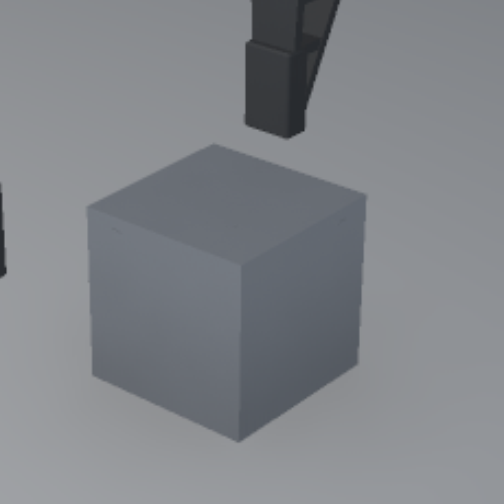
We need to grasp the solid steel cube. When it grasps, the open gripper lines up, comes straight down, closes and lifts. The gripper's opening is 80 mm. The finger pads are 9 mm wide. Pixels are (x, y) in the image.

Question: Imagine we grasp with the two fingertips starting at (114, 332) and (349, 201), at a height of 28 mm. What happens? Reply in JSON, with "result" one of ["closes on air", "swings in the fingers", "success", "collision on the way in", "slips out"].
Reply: {"result": "success"}
